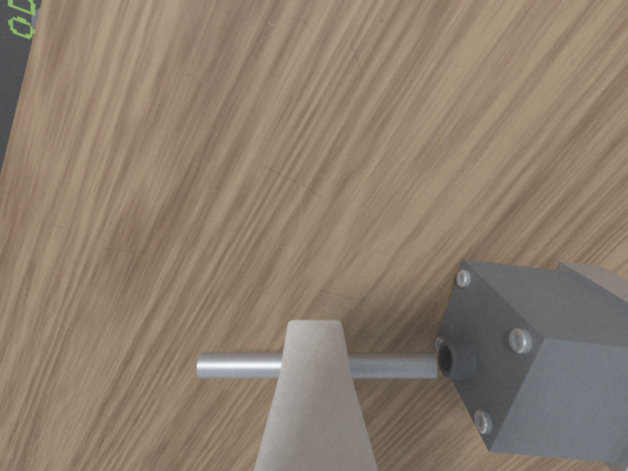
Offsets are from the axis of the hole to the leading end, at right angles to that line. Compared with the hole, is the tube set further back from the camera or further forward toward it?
Further back
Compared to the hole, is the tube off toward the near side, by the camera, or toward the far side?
Toward the far side, 3 mm.
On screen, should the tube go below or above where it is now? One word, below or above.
above
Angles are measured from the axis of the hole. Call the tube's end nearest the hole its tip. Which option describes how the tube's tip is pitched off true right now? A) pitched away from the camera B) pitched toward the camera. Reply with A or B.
B
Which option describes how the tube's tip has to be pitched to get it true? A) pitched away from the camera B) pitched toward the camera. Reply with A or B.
A
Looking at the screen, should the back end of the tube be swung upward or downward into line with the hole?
upward
